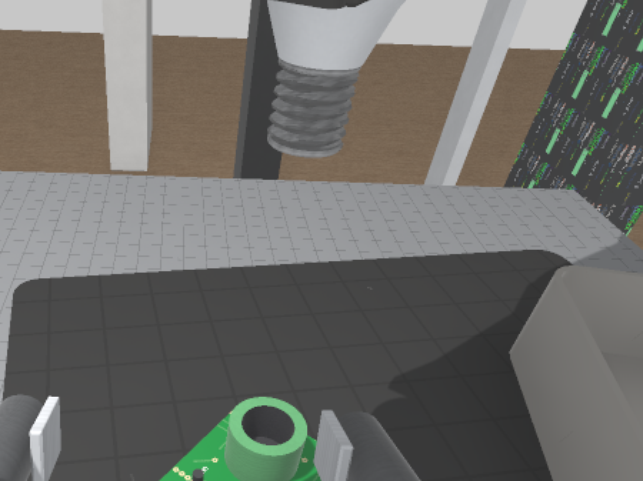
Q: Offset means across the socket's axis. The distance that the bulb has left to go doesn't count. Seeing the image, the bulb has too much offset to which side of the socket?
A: The left

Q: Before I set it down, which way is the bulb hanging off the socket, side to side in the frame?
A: Left

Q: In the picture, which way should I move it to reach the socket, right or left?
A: right

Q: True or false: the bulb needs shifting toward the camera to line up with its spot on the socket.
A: False

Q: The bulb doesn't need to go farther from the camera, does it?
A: Yes, it does.

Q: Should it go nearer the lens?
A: No
